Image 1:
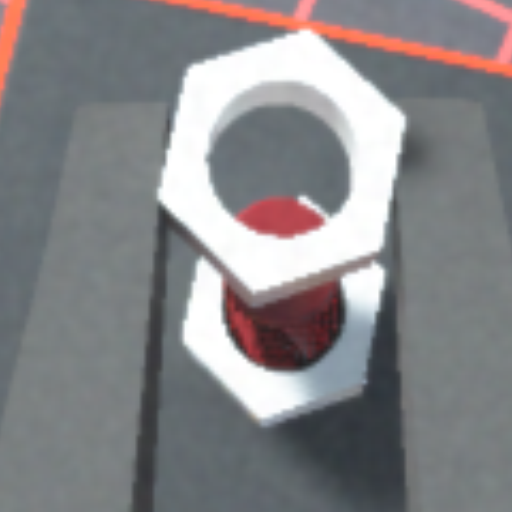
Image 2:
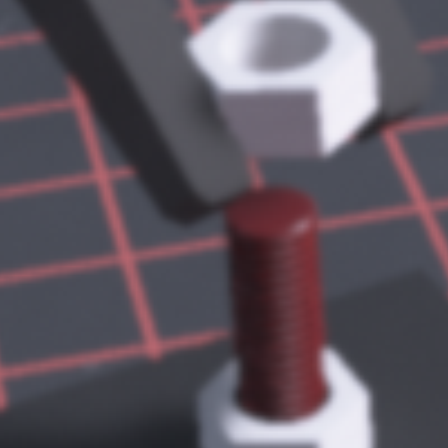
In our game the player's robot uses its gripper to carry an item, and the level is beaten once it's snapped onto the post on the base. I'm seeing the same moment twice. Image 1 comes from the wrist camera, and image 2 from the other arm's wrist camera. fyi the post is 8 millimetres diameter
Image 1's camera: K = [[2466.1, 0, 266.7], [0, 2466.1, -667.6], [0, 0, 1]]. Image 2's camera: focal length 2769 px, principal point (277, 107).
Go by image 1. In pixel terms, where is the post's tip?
(280, 260)
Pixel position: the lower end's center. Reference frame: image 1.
(278, 179)
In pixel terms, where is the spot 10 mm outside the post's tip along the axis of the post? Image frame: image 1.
(278, 233)
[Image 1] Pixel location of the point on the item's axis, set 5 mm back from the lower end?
(281, 163)
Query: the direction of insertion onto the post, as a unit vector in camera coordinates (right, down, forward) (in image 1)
[0.02, 0.49, 0.87]
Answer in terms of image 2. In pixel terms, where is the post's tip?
(270, 209)
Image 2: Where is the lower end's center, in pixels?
(284, 114)
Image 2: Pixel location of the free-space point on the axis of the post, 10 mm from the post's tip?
(263, 108)
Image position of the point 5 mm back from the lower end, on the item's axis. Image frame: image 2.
(279, 62)
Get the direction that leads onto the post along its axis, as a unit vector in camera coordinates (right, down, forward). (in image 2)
[0.05, 0.85, 0.53]
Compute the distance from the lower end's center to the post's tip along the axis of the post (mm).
10.8 mm
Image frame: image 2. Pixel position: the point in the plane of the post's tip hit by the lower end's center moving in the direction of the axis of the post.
(291, 224)
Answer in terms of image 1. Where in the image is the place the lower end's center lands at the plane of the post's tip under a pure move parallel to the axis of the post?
(280, 211)
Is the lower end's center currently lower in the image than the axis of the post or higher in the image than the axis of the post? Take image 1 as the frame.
Higher
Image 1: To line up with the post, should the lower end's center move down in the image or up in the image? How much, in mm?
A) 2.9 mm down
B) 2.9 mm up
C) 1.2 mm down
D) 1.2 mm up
A
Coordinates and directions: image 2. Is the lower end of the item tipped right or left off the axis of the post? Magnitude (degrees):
Right, 2 degrees
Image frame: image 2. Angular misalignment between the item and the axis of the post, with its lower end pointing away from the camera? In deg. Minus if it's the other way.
2
